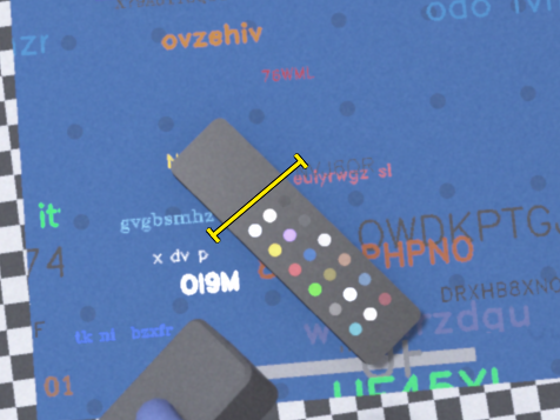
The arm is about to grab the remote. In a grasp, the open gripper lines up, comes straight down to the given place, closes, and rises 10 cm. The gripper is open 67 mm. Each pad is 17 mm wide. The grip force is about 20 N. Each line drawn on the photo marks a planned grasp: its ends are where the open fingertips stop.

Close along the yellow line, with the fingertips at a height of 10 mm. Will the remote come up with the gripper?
Yes
